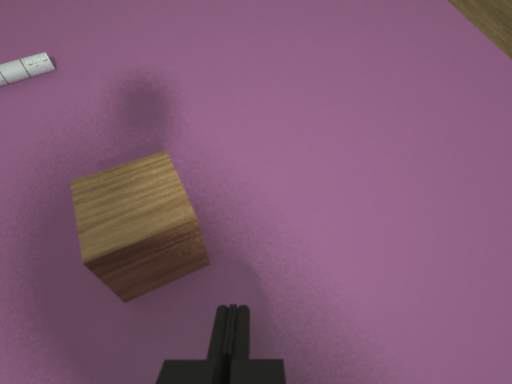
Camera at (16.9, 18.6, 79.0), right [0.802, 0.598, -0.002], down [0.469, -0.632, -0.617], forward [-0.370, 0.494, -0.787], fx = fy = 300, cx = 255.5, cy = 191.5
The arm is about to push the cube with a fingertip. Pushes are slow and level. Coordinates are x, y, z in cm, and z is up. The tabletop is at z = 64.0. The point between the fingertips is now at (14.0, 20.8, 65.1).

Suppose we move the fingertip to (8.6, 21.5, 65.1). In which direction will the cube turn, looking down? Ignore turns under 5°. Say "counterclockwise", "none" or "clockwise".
none
